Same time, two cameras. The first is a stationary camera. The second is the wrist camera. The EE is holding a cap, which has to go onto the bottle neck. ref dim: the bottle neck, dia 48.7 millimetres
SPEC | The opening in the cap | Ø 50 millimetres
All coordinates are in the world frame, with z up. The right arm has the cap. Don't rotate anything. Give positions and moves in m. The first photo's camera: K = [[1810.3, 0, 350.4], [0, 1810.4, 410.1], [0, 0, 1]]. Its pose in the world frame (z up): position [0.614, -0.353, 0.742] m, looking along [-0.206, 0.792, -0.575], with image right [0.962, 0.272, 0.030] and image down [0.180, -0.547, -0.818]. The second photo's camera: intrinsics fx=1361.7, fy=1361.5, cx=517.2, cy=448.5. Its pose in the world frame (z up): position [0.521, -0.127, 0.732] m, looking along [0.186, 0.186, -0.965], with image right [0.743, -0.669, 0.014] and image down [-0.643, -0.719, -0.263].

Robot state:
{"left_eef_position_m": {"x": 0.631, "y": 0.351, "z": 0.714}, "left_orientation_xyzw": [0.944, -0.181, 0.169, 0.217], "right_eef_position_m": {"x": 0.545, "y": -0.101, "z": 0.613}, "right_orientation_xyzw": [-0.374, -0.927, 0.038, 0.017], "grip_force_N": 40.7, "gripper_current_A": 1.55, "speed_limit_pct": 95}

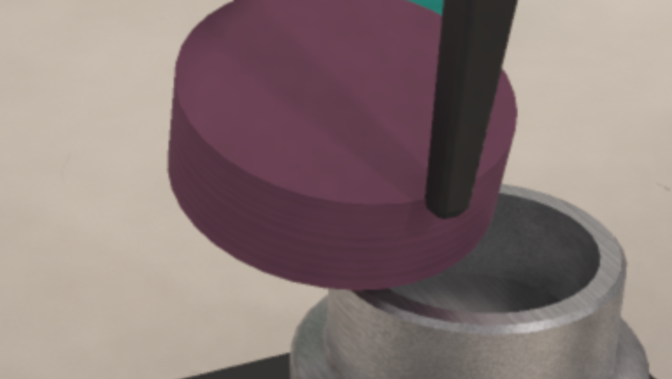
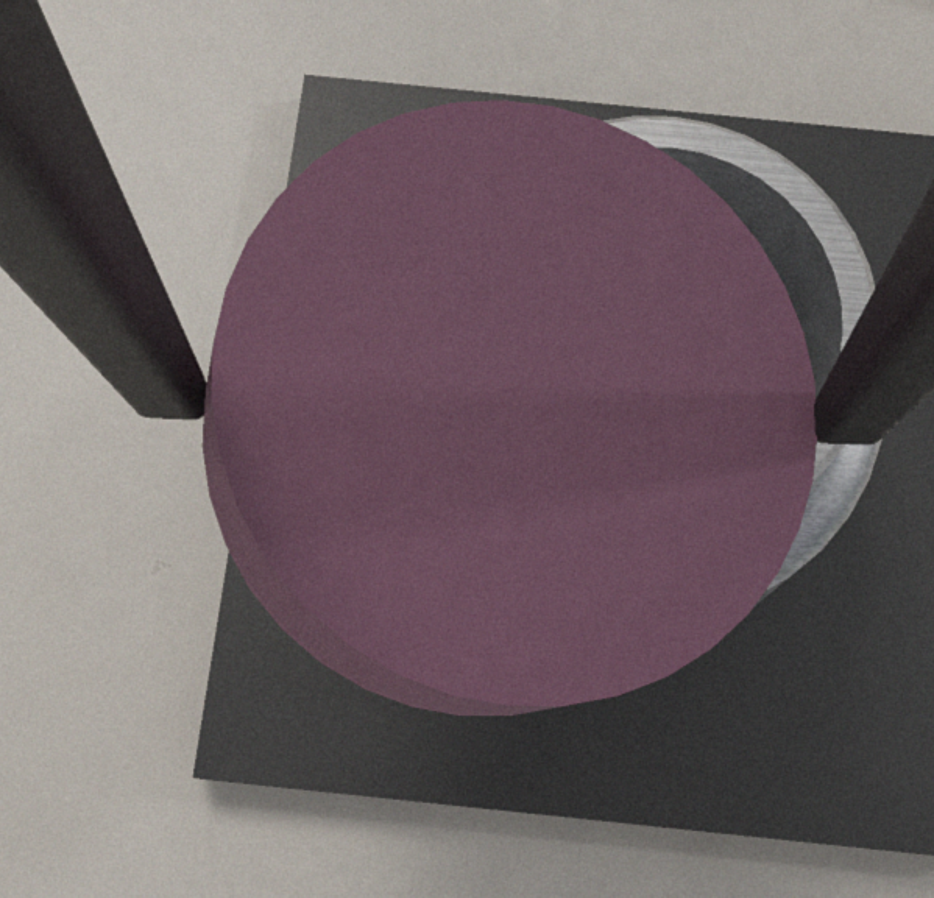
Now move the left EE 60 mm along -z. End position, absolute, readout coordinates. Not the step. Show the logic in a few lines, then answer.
Now at {"x": 0.631, "y": 0.351, "z": 0.714}
Move by {"x": 0.000, "y": 0.000, "z": -0.060}
x: 0.631 + 0.000 = 0.631
y: 0.351 + 0.000 = 0.351
z: 0.714 - 0.060 = 0.654
Final answer: {"x": 0.631, "y": 0.351, "z": 0.654}
